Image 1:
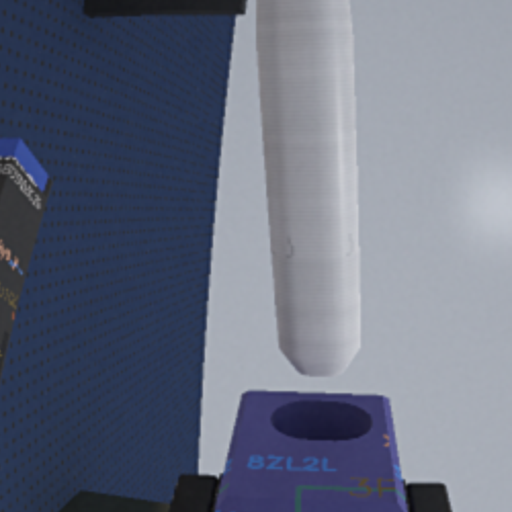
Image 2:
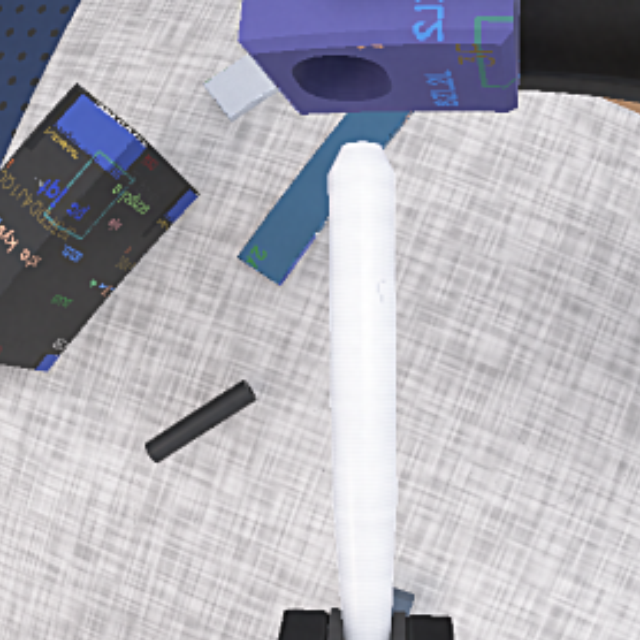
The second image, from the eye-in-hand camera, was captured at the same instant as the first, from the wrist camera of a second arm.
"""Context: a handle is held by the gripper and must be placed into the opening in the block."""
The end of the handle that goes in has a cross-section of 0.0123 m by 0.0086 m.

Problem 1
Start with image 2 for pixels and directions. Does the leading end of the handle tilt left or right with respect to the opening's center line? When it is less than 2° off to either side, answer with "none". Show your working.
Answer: Leading end at (361, 149)
50 mm back along its center line: (365, 510)
If it were straight, that would be at (343, 514)
The difference has a component of 22.6 px right
At about 7.35 px/mm, that's 22.6 / 7.35 = 3.1 mm
Its tail end leans asin(3.1 / 50) = 4° that way, so its leading end points left
=> left

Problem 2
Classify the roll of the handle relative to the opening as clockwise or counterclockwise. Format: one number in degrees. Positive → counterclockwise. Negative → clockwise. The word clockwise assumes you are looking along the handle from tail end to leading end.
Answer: -11

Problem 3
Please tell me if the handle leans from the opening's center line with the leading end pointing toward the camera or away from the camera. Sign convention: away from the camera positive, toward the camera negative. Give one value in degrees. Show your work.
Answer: If it were straight, the handle would be seen about 71° from end-on
It's seen about 75° from end-on
Its tail end leans 75 - 71 = 4° away from the camera, so its leading end points toward the camera
=> -4

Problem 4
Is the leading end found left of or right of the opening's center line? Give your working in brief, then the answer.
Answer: Leading end at (361, 149), opening at (342, 79)
Gap along the axis ≈ 10.6 mm
Pushed straight in, it lands at (366, 80)
Its miss has a component of 23.3 px right
Scale that way ≈ 7.35 px/mm
Offset = 23.3 / 7.35 = 3.2 mm
=> right

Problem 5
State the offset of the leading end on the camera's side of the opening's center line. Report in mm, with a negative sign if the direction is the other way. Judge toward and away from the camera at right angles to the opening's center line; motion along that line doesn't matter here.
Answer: 0.3

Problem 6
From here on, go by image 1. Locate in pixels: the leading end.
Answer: (320, 368)

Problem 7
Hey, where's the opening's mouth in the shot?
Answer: (321, 419)

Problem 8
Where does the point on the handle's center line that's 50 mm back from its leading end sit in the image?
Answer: (303, 22)

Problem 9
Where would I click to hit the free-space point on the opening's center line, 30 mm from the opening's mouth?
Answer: (329, 237)

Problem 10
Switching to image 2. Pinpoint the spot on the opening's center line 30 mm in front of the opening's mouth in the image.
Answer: (329, 285)

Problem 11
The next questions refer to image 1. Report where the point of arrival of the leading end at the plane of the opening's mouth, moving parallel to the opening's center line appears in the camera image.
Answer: (318, 429)
